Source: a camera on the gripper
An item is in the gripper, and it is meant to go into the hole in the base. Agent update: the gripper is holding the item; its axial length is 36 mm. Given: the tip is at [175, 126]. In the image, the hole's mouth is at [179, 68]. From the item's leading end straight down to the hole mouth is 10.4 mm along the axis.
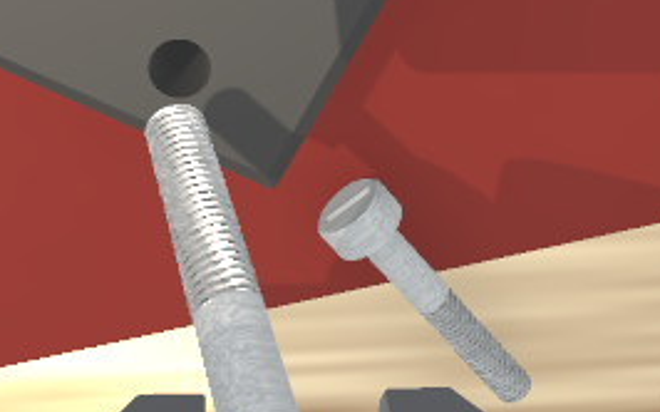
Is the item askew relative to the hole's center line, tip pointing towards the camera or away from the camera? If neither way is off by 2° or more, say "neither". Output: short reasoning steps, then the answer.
Tip at [175, 126]
20 mm back along its center line: [232, 327]
If it were straight, that would be at [165, 259]
The difference has a component of 77.8 px away from the camera
At about 13.42 px/mm, that's 77.8 / 13.42 = 5.8 mm
Its back end leans asin(5.8 / 20) = 17° that way, so its tip points towards the camera
Final answer: towards
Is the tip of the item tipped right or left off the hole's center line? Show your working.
Tip at [175, 126]
20 mm back along its center line: [232, 327]
If it were straight, that would be at [165, 259]
The difference has a component of 73.8 px right
At about 15.86 px/mm, that's 73.8 / 15.86 = 4.7 mm
Its back end leans asin(4.7 / 20) = 14° that way, so its tip points left
Final answer: left
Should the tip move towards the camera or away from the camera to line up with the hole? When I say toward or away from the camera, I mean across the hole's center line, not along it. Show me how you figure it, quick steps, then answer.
Tip at [175, 126], hole at [179, 68]
Gap along the axis ≈ 10.4 mm
Pushed straight in, it lands at [178, 79]
Its miss has a component of 10.1 px away from the camera
Scale that way ≈ 10.41 px/mm
Offset = 10.1 / 10.41 = 1.0 mm
Final answer: towards
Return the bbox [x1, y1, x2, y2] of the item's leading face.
[145, 102, 204, 148]
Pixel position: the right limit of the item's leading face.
[204, 123]
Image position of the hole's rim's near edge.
[181, 39]
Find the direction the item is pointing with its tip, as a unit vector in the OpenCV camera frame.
[-0.25, -0.65, 0.72]
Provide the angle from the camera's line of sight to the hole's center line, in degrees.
21°
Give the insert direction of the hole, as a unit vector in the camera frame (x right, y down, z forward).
[-0.05, -0.39, 0.92]
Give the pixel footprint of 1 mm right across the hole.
11.2
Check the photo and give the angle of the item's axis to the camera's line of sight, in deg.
43°
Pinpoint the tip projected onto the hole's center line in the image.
[176, 114]
